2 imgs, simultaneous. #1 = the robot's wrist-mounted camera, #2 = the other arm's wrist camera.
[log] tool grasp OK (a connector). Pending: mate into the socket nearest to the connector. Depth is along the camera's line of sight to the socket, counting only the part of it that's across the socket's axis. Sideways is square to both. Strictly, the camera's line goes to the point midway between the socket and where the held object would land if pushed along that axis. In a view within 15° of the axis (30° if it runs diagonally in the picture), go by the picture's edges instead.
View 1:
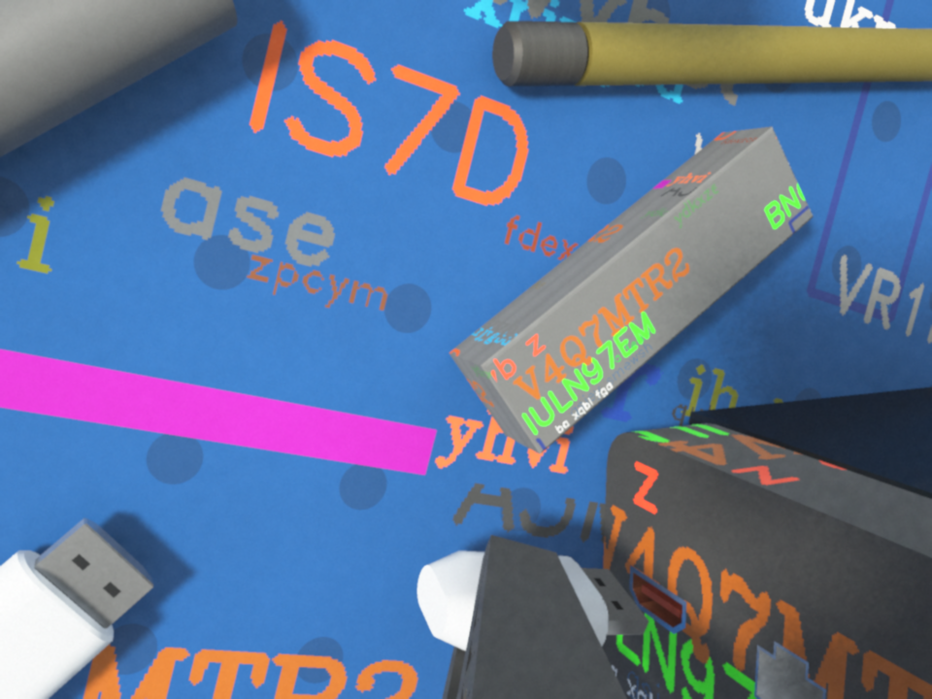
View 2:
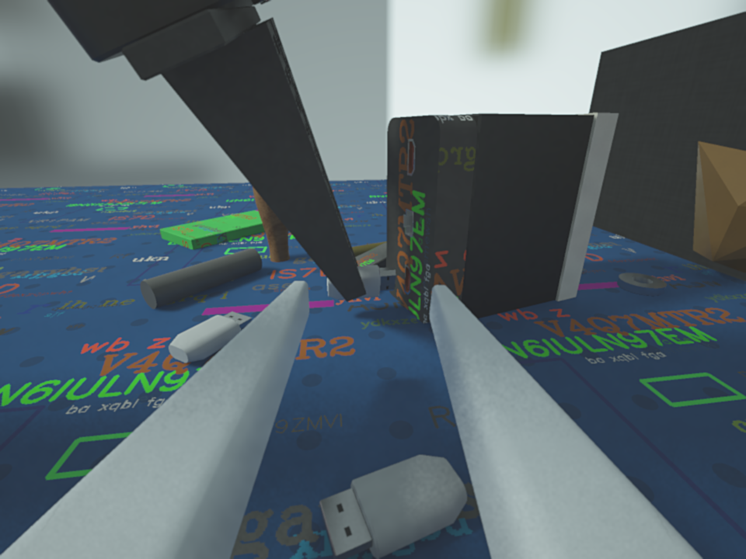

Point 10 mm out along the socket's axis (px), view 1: x=607, y=611
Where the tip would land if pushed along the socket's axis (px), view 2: x=406, y=277
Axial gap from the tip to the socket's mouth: 7.3 mm
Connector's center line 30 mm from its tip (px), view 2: x=339, y=284
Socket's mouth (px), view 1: x=656, y=601
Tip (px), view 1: x=624, y=605
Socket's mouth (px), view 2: x=407, y=280
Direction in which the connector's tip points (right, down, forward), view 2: [0.98, -0.08, 0.19]

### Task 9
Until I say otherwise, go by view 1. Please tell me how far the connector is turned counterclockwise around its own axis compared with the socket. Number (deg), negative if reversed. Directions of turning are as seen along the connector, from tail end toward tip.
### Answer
-14.7

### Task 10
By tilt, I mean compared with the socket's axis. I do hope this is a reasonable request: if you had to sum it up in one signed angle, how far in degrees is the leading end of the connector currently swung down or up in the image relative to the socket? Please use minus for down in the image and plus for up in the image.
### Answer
-10.0°

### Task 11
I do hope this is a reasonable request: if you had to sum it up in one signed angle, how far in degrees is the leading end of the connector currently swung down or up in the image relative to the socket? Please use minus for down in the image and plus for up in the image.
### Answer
-10.0°

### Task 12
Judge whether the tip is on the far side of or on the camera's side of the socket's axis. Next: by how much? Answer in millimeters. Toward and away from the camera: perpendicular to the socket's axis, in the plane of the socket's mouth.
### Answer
Camera's side, 1.5 mm

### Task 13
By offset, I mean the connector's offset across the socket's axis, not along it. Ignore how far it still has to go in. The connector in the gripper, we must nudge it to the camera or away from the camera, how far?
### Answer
Away from the camera, 1.5 mm.

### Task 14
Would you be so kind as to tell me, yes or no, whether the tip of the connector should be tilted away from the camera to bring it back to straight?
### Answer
No

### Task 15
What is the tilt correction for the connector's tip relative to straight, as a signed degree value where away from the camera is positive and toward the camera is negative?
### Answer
-5.9°
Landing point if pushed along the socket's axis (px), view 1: x=660, y=597
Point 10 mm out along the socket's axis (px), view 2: x=391, y=283

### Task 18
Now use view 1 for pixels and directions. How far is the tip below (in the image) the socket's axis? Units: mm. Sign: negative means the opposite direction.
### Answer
-0.5
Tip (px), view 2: x=394, y=279
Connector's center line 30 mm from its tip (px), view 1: x=467, y=601

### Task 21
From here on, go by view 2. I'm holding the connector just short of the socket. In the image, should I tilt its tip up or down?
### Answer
Up

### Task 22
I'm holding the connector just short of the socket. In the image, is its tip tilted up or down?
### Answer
Down
